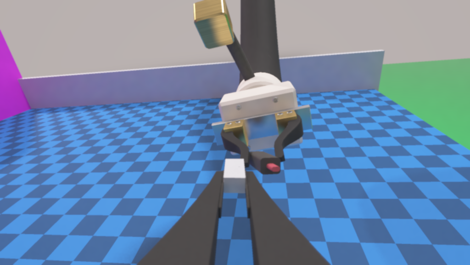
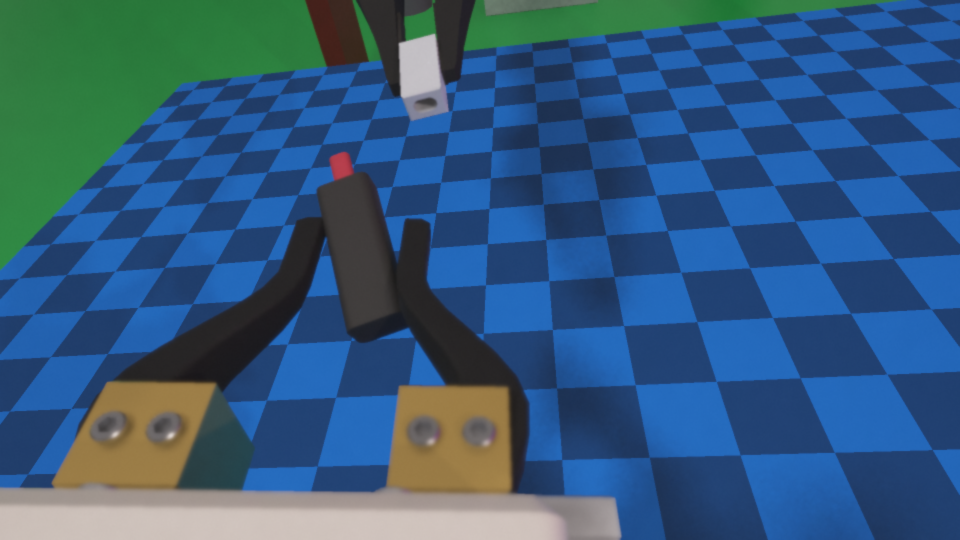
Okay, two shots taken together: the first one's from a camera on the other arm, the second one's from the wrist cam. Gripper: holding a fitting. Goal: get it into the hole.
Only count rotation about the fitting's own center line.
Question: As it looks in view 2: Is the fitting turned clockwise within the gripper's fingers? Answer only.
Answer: No

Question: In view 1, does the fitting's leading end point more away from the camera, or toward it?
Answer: Toward
